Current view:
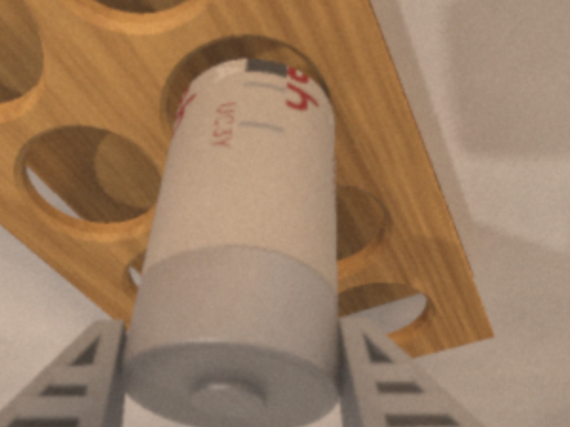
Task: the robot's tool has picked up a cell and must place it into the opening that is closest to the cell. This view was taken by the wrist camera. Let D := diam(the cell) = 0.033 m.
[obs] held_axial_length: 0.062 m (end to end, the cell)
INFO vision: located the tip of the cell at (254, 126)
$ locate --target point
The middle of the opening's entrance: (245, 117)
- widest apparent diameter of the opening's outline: 158 px
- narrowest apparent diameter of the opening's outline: 136 px
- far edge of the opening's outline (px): (246, 178)
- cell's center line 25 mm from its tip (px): (245, 215)
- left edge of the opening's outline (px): (166, 119)
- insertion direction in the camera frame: [0.01, -0.76, 0.65]
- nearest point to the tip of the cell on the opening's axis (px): (245, 126)
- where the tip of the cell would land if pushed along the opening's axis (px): (254, 117)

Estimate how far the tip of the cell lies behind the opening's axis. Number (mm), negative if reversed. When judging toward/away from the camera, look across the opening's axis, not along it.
+0.2

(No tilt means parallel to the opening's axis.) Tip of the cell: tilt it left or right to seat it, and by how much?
Left by 5°

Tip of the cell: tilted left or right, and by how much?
Right by 5°
